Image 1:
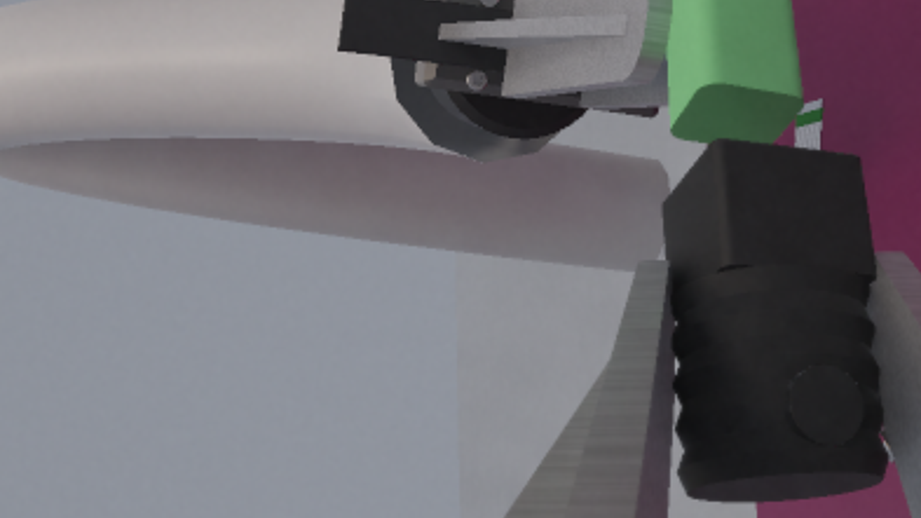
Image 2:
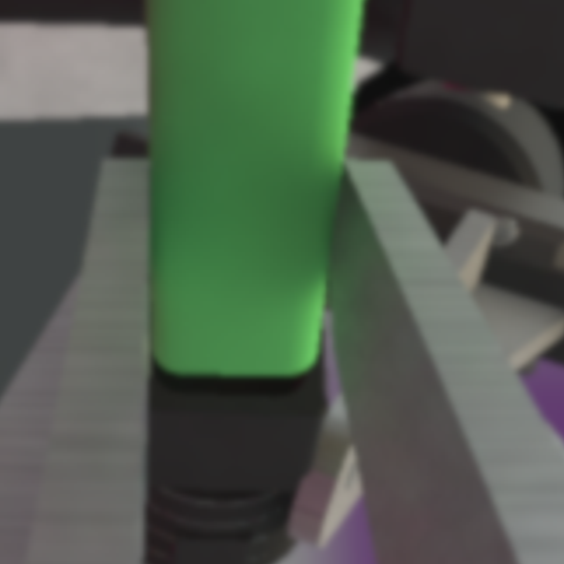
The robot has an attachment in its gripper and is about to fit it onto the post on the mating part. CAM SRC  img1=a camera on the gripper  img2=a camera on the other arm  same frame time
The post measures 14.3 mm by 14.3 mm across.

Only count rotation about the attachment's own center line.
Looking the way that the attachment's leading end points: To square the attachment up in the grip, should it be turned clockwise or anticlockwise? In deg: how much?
anticlockwise, 22.2 deg
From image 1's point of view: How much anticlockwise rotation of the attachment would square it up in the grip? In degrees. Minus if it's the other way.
22.2
